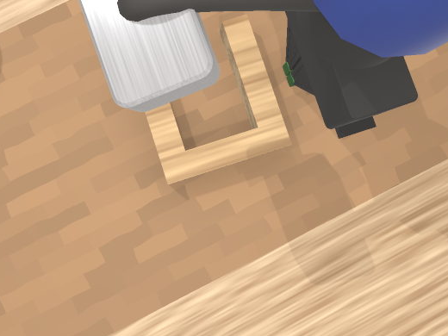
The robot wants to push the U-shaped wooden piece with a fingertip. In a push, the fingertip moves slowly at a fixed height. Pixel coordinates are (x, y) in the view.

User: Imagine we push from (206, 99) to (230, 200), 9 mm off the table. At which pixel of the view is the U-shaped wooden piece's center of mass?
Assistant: (210, 111)

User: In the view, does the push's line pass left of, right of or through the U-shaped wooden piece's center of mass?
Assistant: Through it

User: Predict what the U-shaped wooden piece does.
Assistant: It slides along with almost no turn.
